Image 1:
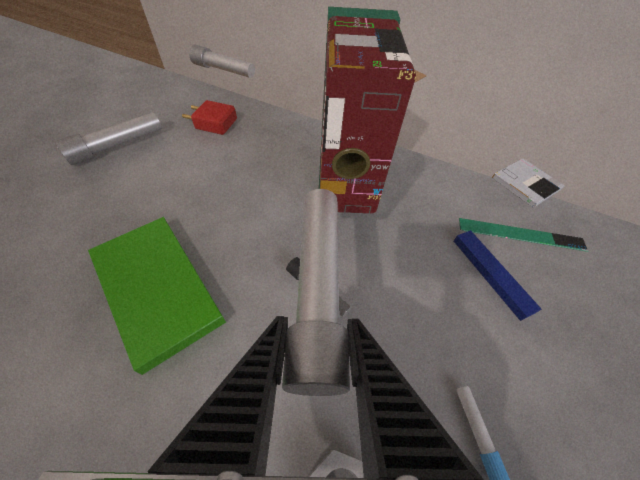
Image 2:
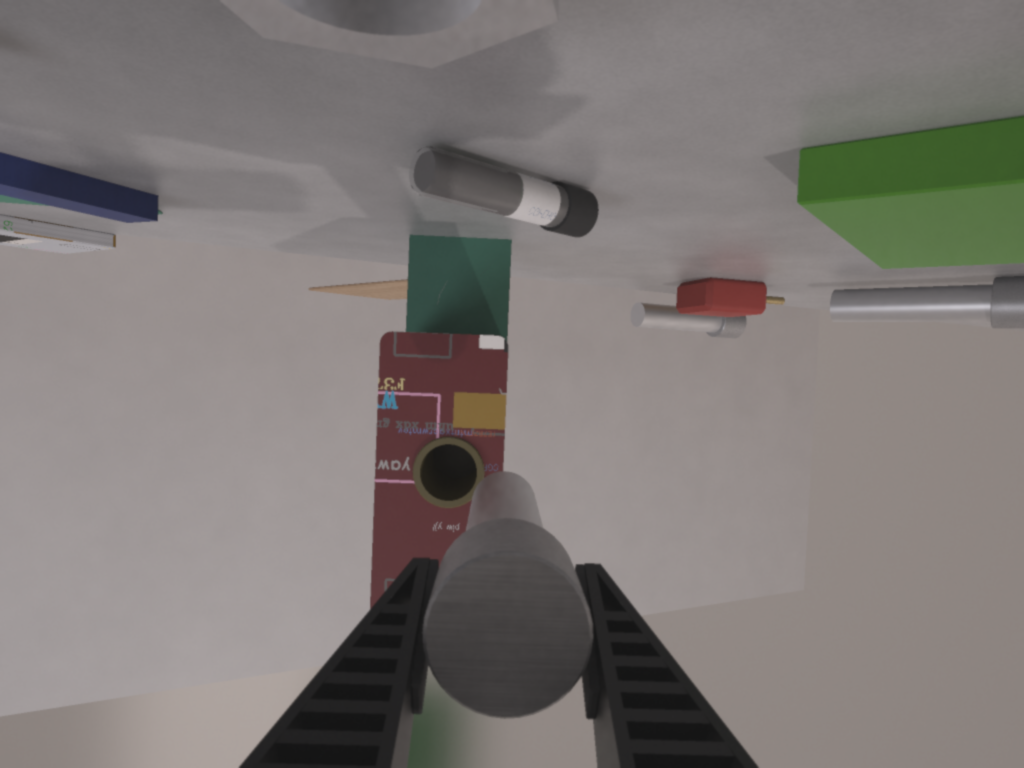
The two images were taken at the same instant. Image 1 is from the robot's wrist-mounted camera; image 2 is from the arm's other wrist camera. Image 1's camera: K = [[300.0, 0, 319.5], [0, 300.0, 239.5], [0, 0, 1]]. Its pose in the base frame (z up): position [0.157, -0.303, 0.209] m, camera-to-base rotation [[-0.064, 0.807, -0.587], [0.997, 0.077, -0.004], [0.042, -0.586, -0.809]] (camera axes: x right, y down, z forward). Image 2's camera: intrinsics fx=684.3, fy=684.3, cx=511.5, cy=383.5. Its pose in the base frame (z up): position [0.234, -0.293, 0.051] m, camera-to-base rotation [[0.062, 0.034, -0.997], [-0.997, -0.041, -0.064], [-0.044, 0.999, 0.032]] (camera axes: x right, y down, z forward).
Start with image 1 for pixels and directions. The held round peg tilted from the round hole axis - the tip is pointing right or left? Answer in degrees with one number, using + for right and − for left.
0
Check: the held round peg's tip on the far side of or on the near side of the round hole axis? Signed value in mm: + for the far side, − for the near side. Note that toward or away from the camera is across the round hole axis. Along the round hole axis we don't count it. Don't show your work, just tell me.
-4.2
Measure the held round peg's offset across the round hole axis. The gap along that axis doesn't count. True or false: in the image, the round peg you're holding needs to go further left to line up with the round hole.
False
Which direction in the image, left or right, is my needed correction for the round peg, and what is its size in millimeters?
Right, 17.7 mm
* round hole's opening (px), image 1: (351, 165)
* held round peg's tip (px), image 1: (320, 200)
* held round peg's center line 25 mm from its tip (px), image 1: (319, 238)
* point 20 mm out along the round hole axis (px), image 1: (352, 188)
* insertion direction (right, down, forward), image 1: [0.02, -0.81, 0.59]
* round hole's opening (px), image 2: (448, 472)
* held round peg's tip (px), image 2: (503, 502)
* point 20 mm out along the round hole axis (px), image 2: (443, 483)
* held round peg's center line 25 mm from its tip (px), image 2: (504, 524)
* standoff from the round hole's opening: 33.0 mm
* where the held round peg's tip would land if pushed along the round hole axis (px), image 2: (503, 482)
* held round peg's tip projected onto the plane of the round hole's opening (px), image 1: (321, 160)
